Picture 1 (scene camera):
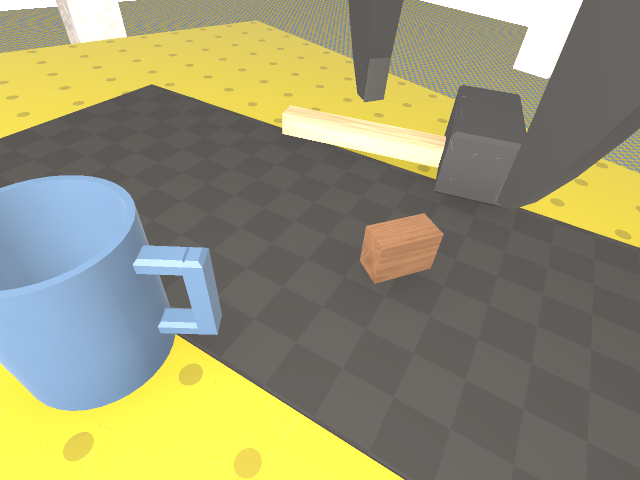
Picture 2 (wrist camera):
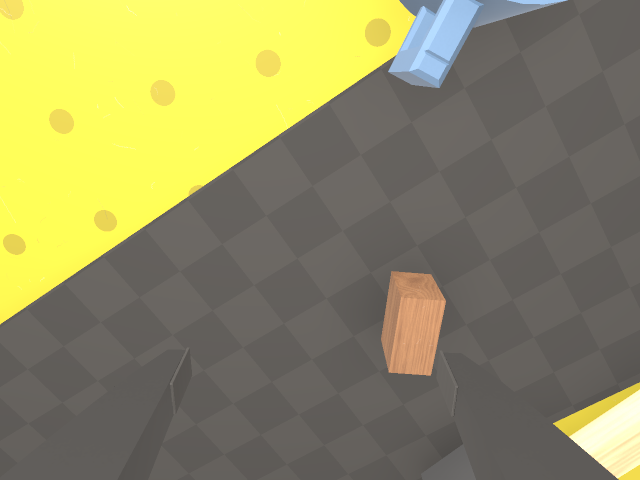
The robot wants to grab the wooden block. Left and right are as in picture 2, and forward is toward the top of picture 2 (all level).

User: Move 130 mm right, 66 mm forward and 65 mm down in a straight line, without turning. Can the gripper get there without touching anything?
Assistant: Yes
